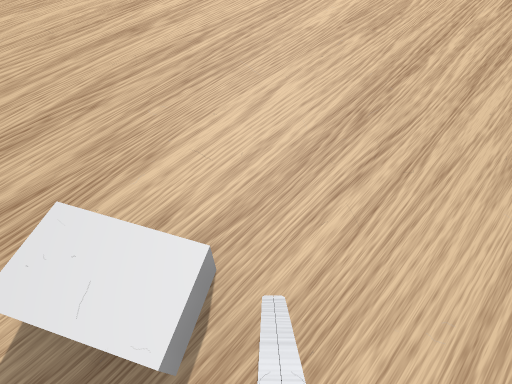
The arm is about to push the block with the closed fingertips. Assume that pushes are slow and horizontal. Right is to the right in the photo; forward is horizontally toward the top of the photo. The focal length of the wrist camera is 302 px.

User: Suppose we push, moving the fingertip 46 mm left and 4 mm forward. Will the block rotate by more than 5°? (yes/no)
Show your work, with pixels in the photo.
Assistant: The push goes from (272, 300) to (178, 292).
In the photo, it goes mostly left.
The center of mass is at (113, 284).
The push's line passes through the center of mass.
Pushing left, through the center of mass, slides it with almost no turn.
Answer: no

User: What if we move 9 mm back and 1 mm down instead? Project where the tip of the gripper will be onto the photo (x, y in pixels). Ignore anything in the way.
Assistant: (273, 319)

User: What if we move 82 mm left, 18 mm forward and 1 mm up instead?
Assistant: (109, 262)

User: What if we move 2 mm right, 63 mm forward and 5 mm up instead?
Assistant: (274, 188)

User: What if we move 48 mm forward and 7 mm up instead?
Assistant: (271, 207)
